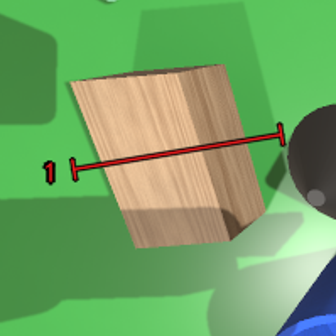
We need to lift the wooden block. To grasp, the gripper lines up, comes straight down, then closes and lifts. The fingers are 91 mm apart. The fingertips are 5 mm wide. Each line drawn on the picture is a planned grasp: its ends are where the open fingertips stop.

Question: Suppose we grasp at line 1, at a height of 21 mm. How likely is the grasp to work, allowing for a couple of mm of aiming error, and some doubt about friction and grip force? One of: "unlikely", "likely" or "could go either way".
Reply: likely
